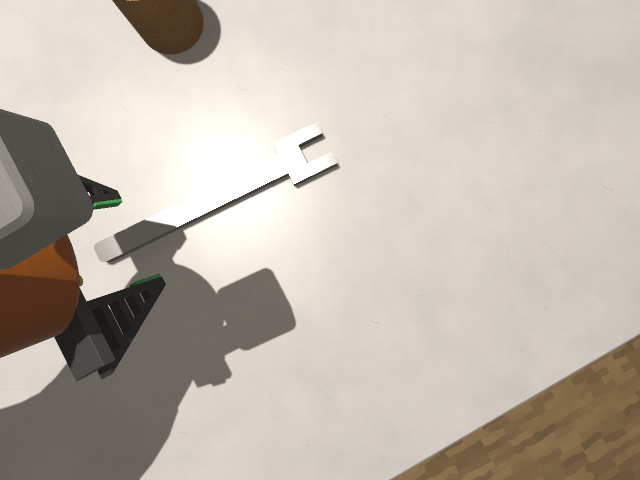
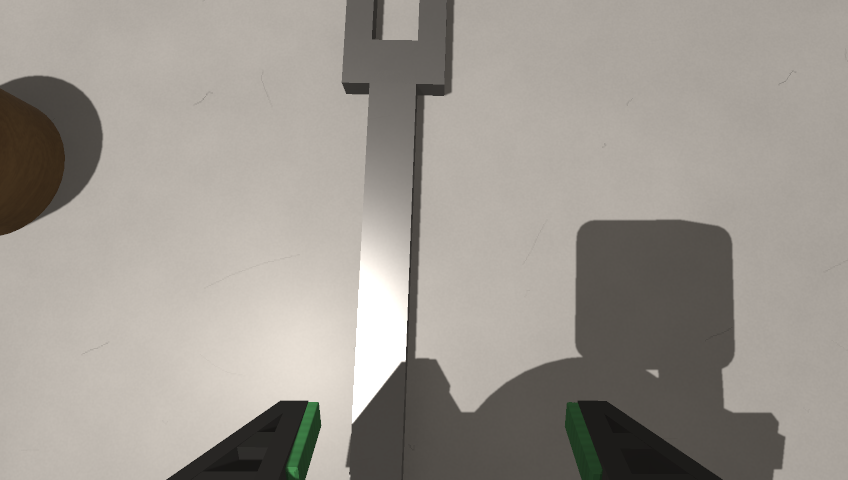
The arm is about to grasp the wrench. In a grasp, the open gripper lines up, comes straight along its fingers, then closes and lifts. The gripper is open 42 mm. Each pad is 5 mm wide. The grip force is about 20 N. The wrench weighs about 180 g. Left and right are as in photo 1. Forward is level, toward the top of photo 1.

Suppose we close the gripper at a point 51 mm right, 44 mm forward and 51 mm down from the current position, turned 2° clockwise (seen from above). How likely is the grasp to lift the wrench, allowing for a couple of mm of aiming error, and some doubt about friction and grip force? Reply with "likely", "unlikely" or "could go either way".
unlikely
